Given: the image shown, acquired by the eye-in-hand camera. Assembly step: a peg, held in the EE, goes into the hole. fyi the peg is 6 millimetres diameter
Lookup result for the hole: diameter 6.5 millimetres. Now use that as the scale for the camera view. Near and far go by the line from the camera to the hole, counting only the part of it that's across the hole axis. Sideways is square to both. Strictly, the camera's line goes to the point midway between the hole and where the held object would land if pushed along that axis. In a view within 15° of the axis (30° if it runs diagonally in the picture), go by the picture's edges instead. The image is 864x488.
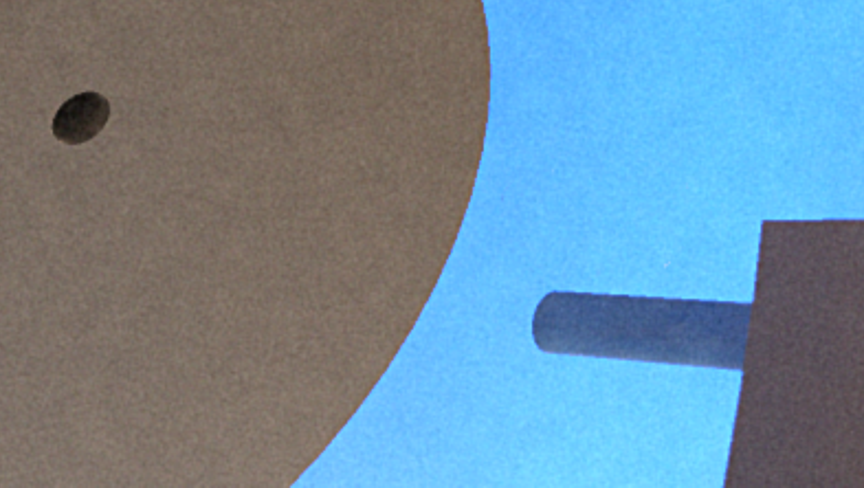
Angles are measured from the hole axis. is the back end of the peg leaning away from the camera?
no
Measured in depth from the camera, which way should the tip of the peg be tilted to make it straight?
Toward the camera
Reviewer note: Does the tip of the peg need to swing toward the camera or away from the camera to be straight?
The tip needs to swing 14° toward the camera.
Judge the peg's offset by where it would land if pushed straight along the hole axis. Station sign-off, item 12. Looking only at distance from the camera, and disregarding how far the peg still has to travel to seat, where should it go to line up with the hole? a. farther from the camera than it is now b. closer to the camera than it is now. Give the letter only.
b
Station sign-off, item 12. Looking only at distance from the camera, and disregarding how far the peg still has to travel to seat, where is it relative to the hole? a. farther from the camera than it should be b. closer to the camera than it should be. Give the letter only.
a
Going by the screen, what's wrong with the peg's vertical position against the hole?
It's high
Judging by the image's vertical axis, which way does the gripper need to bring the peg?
Down
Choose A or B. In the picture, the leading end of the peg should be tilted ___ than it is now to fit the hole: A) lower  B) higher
B
